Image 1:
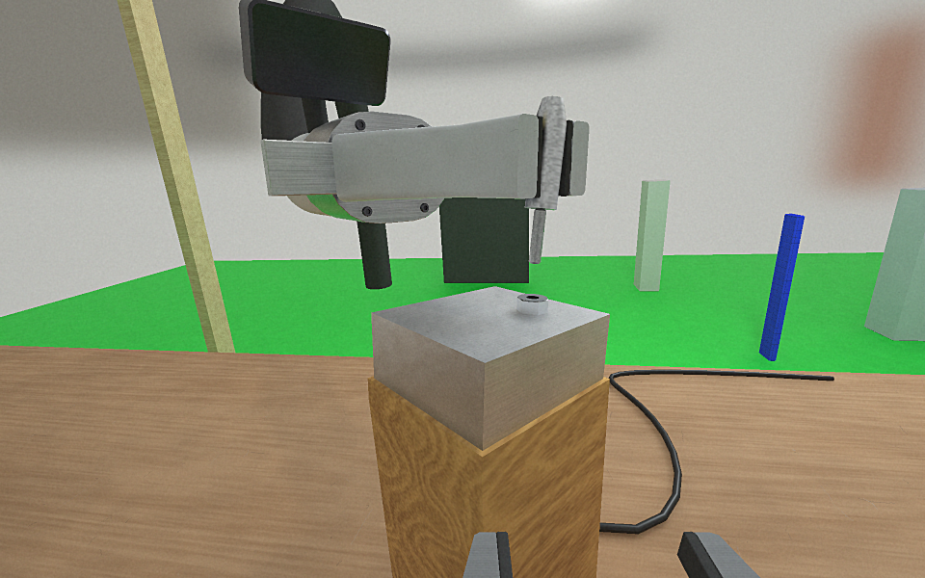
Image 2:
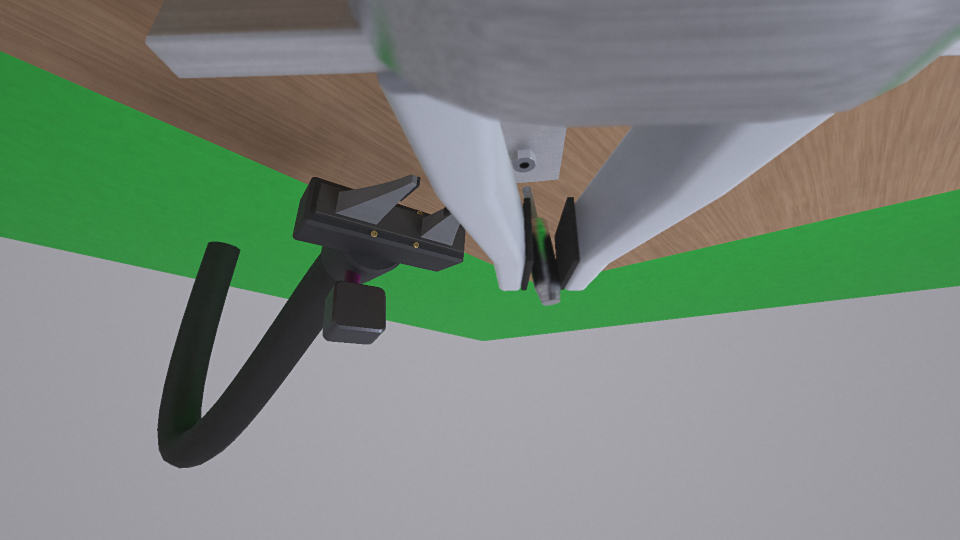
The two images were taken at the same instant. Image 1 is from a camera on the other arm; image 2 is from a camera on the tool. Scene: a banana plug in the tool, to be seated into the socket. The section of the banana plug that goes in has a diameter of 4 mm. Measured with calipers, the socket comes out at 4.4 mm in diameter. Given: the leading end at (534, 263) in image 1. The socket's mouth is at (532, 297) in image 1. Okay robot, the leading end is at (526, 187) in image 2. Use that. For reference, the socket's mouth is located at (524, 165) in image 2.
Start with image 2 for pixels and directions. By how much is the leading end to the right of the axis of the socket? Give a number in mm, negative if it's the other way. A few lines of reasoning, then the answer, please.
Leading end at (526, 187), socket at (524, 165)
Gap along the axis ≈ 11.7 mm
Pushed straight in, it lands at (524, 165)
Its miss has a component of 0.1 px right
Scale that way ≈ 2.3 px/mm
Offset = 0.1 / 2.3 = 0.0 mm
Answer: 0.0
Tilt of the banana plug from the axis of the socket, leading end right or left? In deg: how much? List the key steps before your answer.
Leading end at (526, 187)
50 mm back along its center line: (550, 298)
If it were straight, that would be at (536, 300)
The difference has a component of 13.6 px right
At about 2.7 px/mm, that's 13.6 / 2.7 = 5.0 mm
Its back end leans asin(5.0 / 50) = 6° that way, so its leading end points left
Answer: 6° left
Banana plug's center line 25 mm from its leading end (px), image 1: (543, 186)
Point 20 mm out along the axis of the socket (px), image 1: (536, 238)
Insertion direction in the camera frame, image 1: [-0.01, 0.97, 0.23]
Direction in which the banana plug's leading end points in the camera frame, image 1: [-0.08, 0.98, 0.16]
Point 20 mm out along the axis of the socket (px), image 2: (528, 204)
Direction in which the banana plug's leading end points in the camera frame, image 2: [-0.13, -0.92, 0.37]
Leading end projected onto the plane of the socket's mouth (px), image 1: (532, 297)
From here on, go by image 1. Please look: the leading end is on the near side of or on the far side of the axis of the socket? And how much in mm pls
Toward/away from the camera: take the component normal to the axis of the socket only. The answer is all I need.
0.1 mm to the far side
